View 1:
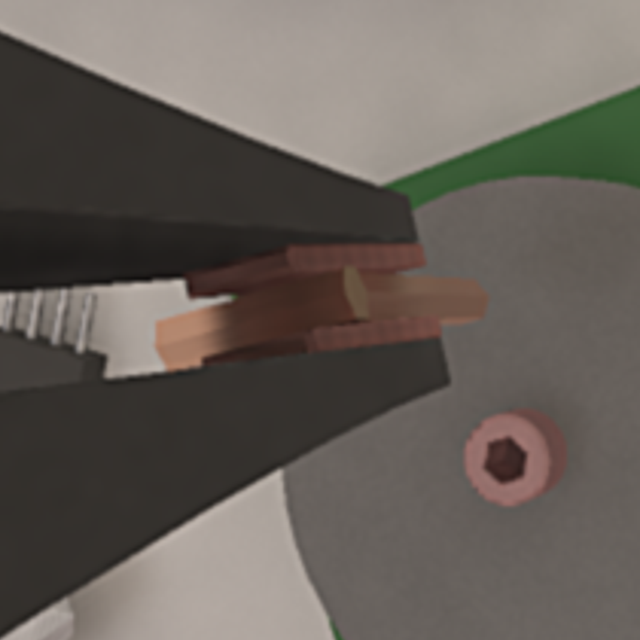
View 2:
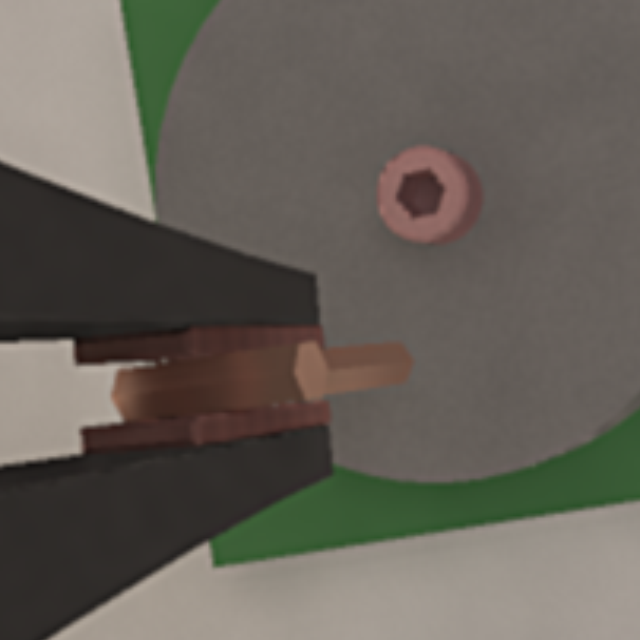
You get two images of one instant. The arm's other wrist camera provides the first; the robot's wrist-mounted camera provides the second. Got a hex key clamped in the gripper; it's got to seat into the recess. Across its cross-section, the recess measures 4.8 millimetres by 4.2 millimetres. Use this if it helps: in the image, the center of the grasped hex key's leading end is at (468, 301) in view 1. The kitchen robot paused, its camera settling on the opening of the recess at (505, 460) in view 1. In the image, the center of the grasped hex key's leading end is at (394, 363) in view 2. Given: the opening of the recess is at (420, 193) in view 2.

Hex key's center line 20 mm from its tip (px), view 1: (397, 301)
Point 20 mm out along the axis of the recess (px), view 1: (412, 496)
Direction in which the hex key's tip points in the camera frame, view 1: [0.15, 0.04, 0.99]
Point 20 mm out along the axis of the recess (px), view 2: (339, 173)
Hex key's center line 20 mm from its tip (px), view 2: (273, 377)
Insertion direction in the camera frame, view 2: [0.23, 0.01, 0.97]
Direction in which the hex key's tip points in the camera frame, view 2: [0.36, -0.02, 0.93]
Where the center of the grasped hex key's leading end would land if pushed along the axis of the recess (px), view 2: (412, 361)
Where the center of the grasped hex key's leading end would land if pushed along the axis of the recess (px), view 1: (489, 299)
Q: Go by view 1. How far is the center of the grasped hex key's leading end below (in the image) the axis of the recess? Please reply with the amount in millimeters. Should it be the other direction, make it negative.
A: -15
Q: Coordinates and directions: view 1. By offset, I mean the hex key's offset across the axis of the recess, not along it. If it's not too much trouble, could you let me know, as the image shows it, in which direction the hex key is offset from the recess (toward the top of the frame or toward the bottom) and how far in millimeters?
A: Toward the top of the frame, 15 mm
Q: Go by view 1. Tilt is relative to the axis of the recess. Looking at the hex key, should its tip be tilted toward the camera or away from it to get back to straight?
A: toward
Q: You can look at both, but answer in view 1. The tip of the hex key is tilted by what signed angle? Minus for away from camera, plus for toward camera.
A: -8°
